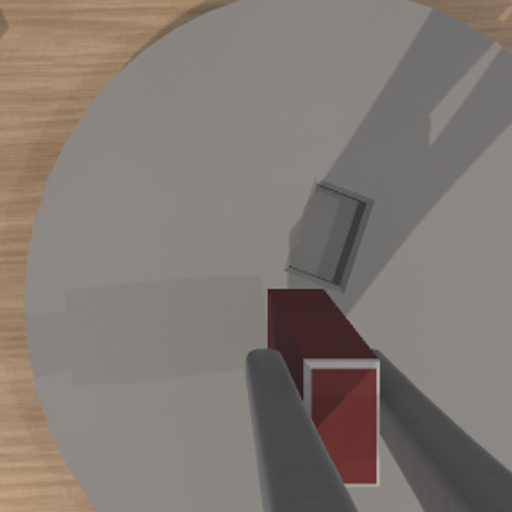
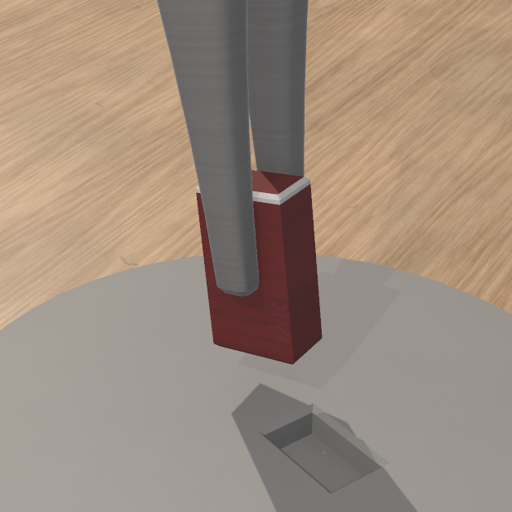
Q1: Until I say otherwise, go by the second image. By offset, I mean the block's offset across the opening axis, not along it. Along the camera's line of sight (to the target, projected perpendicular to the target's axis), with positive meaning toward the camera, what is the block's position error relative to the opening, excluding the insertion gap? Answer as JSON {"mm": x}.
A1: {"mm": -17.7}
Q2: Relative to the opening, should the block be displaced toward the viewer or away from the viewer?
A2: Toward the viewer
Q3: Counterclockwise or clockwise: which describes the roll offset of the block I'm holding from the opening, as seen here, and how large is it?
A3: Counterclockwise, 21°.
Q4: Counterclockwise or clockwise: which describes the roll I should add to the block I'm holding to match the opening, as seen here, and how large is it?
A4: Clockwise, 21°.
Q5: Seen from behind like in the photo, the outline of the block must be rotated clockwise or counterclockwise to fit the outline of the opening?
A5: clockwise
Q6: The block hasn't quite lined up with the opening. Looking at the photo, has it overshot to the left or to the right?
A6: It has overshot to the left.
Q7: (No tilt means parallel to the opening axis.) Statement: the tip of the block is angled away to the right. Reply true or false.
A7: true
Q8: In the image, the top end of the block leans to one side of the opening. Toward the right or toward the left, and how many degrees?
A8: Toward the left, 5°
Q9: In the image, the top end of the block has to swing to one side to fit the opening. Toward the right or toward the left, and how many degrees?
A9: Toward the right, 5°
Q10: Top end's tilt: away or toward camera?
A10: away
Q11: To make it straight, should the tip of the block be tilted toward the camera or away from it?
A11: The tip should be tilted 6° away from the camera.
